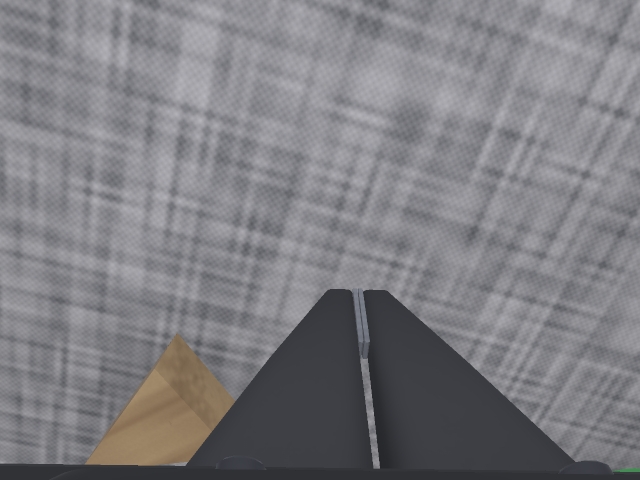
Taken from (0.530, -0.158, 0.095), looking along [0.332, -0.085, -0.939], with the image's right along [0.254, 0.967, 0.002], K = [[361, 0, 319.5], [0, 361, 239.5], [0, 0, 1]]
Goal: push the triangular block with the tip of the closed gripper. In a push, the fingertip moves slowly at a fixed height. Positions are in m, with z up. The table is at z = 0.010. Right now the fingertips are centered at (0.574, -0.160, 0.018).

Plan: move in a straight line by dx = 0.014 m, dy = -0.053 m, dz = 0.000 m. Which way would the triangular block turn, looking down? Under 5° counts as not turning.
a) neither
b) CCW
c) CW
b

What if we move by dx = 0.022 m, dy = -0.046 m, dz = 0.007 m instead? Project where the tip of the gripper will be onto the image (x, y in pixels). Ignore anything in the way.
(200, 423)
